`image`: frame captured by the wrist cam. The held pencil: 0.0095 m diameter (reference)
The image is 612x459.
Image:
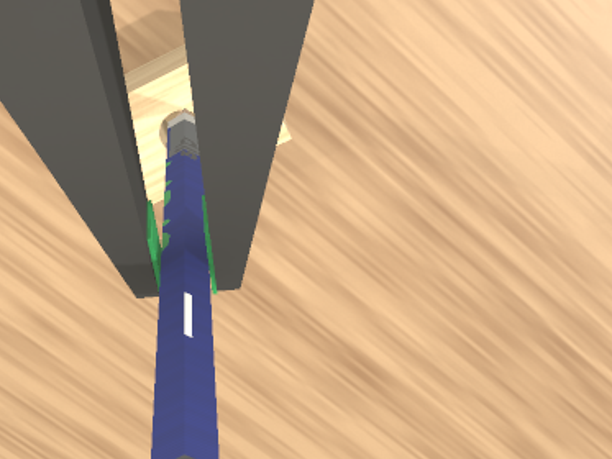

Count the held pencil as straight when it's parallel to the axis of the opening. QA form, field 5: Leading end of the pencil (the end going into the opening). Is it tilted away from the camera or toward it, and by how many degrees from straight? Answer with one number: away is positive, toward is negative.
-3°
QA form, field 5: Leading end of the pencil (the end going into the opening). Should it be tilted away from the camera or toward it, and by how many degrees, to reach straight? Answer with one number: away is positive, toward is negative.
3°
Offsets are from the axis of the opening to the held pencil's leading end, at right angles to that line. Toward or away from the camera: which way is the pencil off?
Toward the camera
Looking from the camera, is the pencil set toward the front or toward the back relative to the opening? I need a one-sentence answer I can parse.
It is set toward the front.
